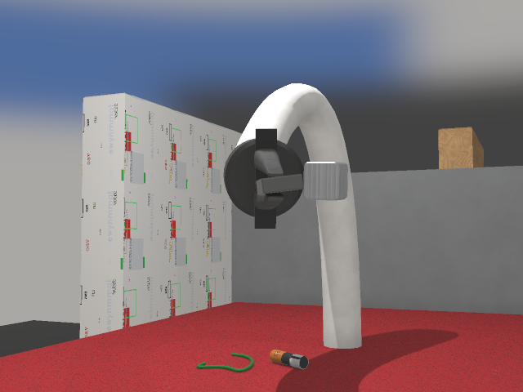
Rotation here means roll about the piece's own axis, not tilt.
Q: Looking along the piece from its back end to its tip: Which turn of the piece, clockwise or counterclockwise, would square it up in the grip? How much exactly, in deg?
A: Counterclockwise, 7.0°

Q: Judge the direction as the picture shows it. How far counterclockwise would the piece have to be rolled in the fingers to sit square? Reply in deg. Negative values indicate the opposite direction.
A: -7.0

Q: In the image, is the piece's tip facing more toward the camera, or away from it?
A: Toward

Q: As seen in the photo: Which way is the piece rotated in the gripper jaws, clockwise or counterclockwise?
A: Counterclockwise

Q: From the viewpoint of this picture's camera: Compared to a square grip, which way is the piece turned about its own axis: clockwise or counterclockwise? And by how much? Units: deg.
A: Counterclockwise, 7.0°
